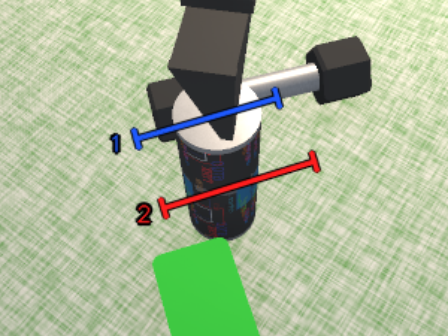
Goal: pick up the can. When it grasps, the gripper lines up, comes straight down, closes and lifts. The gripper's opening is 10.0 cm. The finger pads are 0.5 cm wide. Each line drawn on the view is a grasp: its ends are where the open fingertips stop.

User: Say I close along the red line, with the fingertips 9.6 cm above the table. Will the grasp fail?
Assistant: Yes
